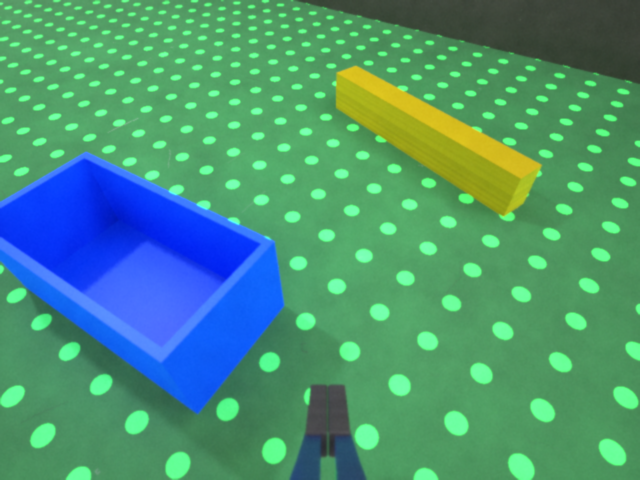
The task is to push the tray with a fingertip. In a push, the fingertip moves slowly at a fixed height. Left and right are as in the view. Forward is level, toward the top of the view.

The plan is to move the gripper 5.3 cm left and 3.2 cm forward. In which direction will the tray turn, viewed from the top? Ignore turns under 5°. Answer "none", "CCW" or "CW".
none

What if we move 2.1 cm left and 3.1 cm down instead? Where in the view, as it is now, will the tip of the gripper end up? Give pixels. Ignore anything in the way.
(277, 423)

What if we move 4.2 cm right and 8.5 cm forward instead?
(410, 223)

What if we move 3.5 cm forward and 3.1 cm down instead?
(326, 345)

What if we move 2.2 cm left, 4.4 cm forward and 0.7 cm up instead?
(273, 282)
